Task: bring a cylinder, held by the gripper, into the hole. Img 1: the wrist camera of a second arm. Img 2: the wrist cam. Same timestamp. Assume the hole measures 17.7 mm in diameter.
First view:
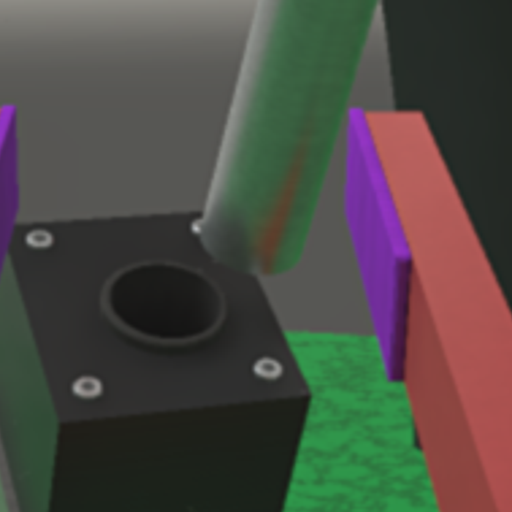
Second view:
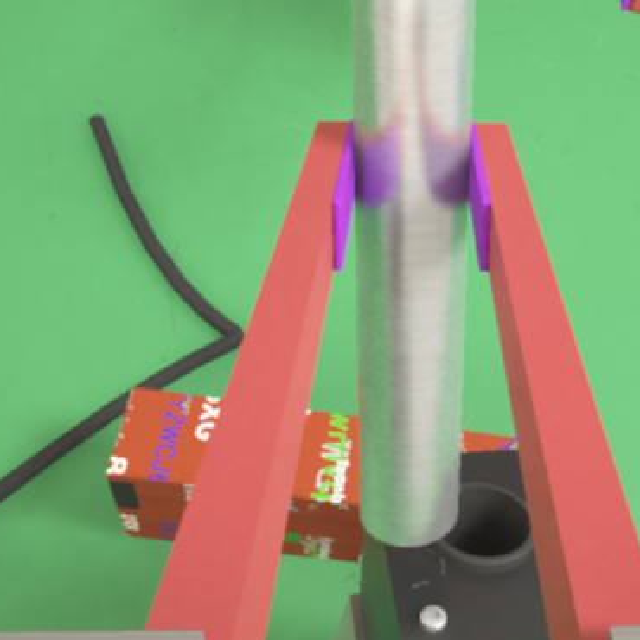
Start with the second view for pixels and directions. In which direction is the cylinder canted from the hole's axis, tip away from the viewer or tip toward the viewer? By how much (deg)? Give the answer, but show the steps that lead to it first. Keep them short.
If it were straight, the cylinder would be seen about 49° from end-on
It's seen about 48° from end-on
Its back end leans 49 - 48 = 1° toward the viewer, so its tip points away from the viewer
Answer: Away, 1°

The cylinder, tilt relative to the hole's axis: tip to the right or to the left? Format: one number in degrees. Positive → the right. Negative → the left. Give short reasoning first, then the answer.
Tip at (408, 509)
50 mm back along its center line: (411, 239)
If it were straight, that would be at (432, 238)
The difference has a component of 20.5 px to the left
At about 6.72 px/mm, that's 20.5 / 6.72 = 3.1 mm
Its back end leans asin(3.1 / 50) = 4° that way, so its tip points to the right
Answer: 4

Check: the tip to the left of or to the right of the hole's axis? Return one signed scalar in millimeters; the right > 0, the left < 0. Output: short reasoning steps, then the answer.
Tip at (408, 509), hole at (481, 519)
Gap along the axis ≈ 7.2 mm
Pushed straight in, it lands at (405, 543)
Its miss has a component of 72.8 px to the left
Scale that way ≈ 5.73 px/mm
Offset = 72.8 / 5.73 = 12.7 mm
Answer: -12.7

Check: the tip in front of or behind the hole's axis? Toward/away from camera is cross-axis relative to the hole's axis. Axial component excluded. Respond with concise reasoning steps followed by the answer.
The second view: tip at (408, 509), hole at (481, 519)
The first view: tip at (250, 241), hole at (165, 300)
Let g be the gap along the axis, d the offset away from the second view's camera, and s the offset to the right in the second view
s ≈ -12.7 mm
In the second view it looks -0.2 mm out along the axis: 0.75 g + 0.66 d + 0.03 s = -0.2
In the first view it looks 11.4 mm out along the axis: 0.76 g - 0.65 d - 0.07 s = 11.4
Solving: g = 7.1 mm, d = -7.8 mm
Answer: In front
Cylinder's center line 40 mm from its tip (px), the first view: (310, 27)
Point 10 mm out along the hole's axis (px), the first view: (173, 251)
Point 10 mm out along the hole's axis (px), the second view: (487, 473)
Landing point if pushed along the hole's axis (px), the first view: (243, 276)

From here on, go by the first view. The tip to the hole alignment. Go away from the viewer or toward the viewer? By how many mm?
Toward, 9.6 mm

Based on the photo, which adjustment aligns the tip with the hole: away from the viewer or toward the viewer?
Toward
